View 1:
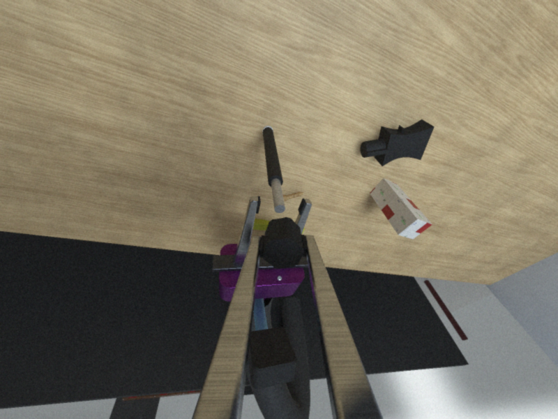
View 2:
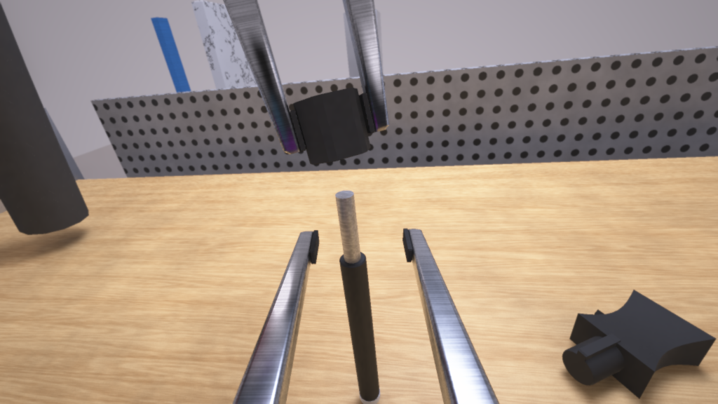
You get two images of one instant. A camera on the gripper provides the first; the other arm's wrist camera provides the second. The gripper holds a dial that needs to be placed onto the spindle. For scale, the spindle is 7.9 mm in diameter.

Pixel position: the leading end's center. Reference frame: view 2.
[341, 156]

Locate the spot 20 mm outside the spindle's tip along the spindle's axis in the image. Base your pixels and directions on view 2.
[338, 148]

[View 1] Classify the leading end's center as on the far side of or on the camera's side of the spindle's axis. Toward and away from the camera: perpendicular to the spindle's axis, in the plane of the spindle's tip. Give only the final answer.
far side

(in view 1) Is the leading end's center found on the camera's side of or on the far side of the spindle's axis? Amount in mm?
4.0 mm to the far side

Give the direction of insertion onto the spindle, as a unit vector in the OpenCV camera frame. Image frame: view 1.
[-0.11, -0.70, 0.71]

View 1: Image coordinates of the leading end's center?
[282, 231]

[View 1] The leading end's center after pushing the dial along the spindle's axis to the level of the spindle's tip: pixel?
[279, 213]

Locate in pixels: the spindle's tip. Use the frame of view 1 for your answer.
[279, 209]

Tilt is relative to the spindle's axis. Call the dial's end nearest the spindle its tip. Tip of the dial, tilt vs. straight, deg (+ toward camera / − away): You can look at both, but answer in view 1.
-13.5°

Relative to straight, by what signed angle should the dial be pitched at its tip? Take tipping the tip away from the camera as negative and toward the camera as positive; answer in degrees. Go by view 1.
+13.5°

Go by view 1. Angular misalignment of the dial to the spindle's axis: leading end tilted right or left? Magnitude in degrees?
4.3 deg right

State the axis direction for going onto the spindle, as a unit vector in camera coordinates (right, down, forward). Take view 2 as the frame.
[0.09, 0.88, 0.46]

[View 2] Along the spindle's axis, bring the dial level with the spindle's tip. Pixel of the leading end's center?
[346, 198]

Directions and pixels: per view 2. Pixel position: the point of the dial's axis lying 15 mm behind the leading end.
[330, 116]

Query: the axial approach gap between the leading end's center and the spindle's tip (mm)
18.2

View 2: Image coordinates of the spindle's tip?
[344, 194]

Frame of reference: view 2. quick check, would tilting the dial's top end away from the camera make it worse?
yes
